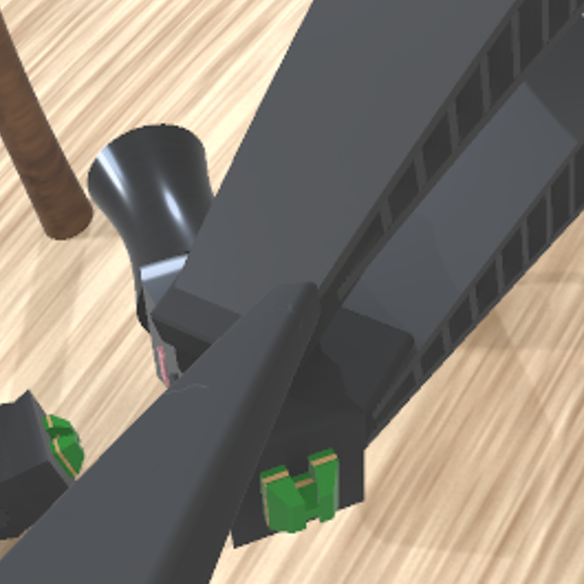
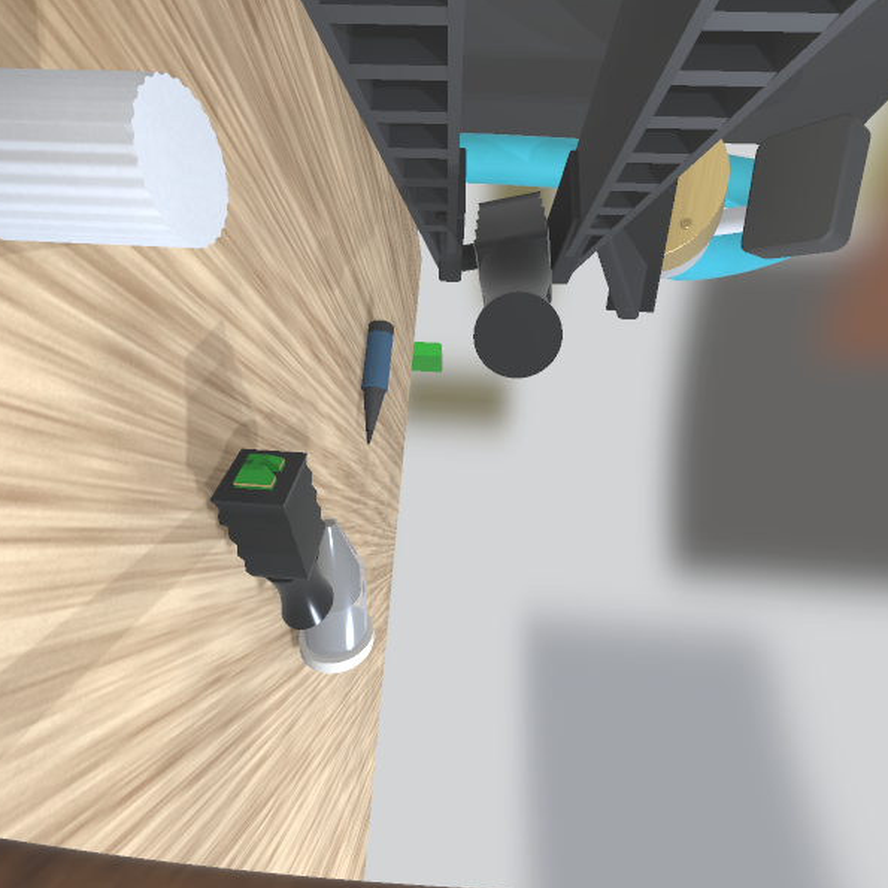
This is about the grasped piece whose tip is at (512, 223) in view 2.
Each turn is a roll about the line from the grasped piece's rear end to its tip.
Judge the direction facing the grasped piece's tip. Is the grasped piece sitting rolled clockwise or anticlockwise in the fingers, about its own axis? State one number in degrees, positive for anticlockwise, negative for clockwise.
-13
